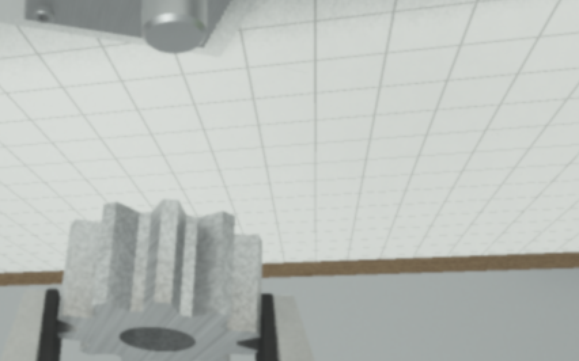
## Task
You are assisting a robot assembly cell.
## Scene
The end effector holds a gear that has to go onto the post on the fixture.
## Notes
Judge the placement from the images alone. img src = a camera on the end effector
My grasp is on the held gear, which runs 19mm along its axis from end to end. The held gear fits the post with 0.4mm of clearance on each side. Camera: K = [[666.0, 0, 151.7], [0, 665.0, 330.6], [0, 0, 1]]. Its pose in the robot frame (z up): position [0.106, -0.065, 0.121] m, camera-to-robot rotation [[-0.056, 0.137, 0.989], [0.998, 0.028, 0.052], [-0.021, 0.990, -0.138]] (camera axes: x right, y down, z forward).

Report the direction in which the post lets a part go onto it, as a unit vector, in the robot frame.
[0.00, 0.00, -1.00]
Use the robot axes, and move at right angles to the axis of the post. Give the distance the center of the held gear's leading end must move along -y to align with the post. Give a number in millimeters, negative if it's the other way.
-1
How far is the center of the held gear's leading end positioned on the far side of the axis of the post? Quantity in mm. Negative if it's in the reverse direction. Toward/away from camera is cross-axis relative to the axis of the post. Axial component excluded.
0
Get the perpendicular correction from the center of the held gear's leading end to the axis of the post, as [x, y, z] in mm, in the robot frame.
[-0.4, 1.1, 0.0]
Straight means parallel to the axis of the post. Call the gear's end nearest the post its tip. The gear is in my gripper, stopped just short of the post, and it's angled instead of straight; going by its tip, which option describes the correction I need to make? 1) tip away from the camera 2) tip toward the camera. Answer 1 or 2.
2
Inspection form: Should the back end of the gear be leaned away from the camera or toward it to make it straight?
The back end should be leaned 11° away from the camera.
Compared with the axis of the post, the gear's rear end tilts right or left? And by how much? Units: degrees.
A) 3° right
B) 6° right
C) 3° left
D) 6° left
C
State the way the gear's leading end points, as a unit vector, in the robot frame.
[0.19, 0.07, -0.98]
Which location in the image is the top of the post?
x=174, y=37
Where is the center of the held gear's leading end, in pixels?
x=164, y=249
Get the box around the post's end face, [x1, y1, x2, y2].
[145, 21, 202, 53]
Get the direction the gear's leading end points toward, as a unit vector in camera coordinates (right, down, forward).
[0.08, -0.94, 0.33]
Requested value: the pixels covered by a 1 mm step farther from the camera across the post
2.8
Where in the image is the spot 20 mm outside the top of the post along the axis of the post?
x=172, y=130
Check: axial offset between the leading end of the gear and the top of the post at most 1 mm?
no
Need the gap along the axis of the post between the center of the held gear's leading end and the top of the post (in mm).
45 mm
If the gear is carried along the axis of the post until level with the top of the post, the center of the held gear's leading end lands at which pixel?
x=168, y=38
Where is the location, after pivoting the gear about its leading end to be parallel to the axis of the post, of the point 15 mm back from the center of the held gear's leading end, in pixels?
x=163, y=324
